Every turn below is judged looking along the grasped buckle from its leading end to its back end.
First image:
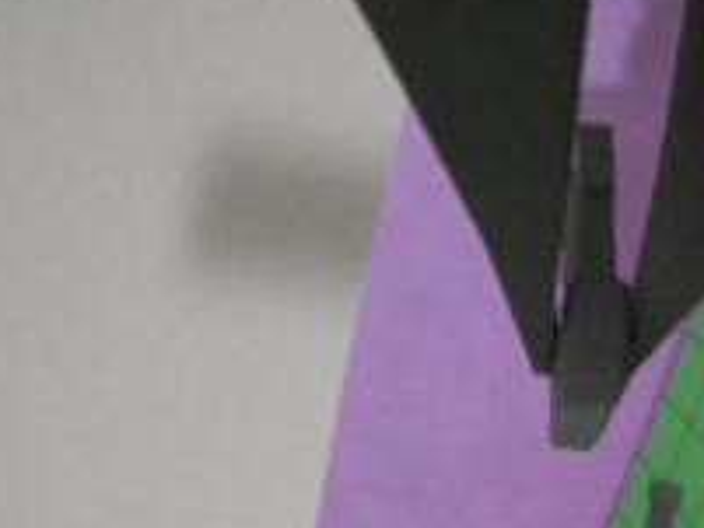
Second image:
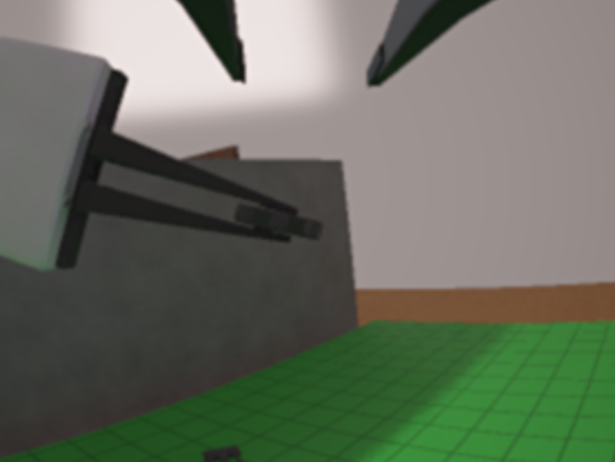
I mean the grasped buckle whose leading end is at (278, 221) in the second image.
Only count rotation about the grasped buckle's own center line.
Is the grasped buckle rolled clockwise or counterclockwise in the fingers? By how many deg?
2.1 degrees counterclockwise
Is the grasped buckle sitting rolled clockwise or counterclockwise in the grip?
counterclockwise
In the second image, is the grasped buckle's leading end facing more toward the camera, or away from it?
toward
